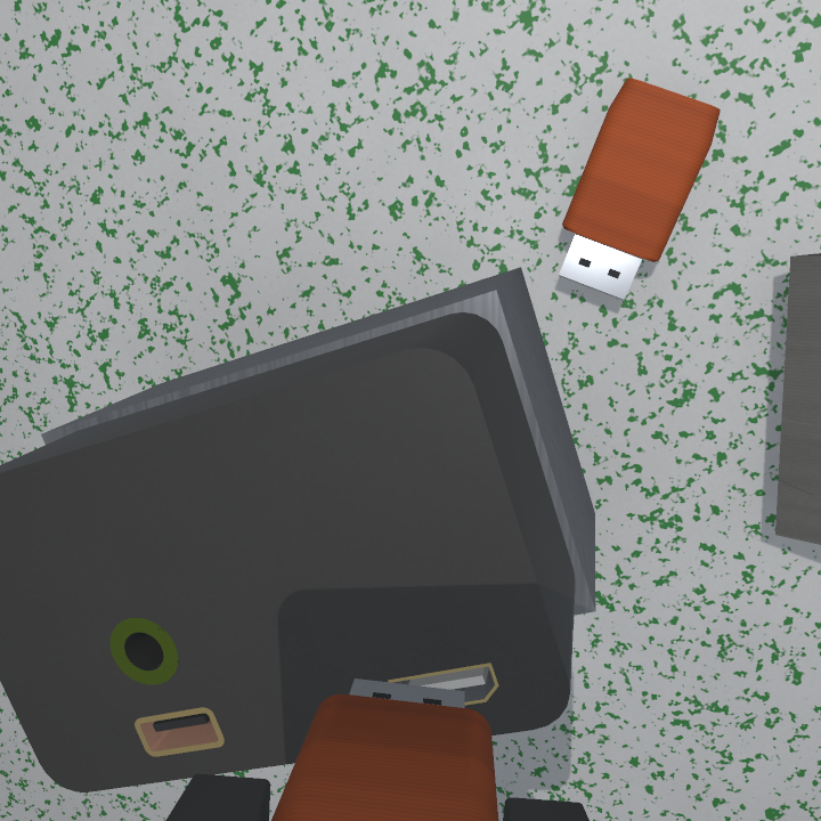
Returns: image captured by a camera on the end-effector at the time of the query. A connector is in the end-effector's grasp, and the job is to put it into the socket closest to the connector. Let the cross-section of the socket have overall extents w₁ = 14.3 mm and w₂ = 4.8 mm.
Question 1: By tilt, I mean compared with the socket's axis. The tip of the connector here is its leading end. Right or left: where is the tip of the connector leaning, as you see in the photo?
left
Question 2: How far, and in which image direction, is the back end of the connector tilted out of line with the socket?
5° to the right
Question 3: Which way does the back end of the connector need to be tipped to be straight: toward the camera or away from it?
The back end needs to be tipped away from the camera.
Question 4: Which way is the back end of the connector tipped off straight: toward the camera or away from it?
The back end is tipped toward the camera.
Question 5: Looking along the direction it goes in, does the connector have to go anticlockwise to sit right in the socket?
Yes
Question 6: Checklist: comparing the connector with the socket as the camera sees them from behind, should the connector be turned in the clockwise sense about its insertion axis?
No
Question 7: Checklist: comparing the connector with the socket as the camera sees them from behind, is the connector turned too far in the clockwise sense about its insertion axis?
Yes
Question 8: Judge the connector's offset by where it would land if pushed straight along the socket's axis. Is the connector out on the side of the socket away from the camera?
No
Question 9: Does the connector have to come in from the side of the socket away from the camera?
No
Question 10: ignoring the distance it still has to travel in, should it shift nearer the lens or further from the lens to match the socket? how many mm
further from the lens, 2.8 mm
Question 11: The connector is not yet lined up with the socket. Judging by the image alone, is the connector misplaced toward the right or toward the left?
Toward the left
